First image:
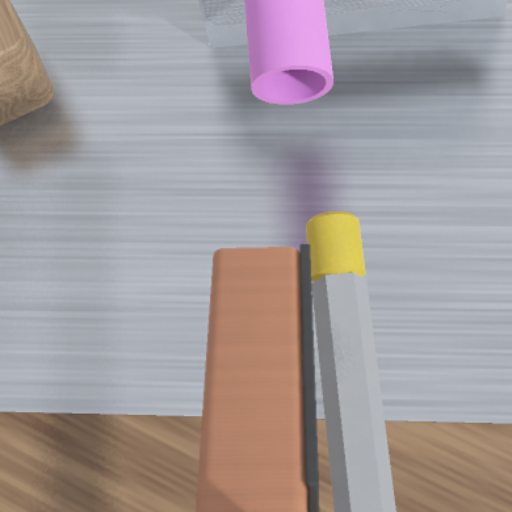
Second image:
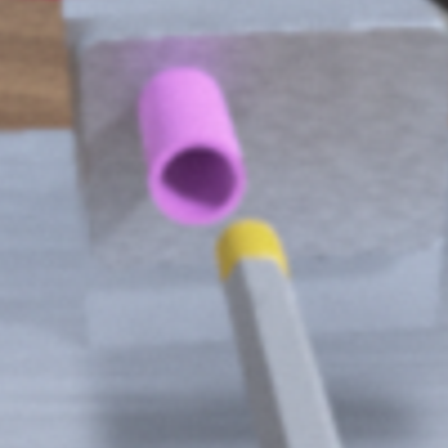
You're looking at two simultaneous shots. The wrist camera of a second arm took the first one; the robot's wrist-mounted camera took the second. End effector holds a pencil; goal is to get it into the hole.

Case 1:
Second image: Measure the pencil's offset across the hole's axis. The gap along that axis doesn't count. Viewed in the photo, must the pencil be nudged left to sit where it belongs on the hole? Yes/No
Yes
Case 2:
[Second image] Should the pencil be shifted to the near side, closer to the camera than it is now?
No
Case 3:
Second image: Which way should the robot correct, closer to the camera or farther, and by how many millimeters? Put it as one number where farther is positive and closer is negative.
+0.8 mm
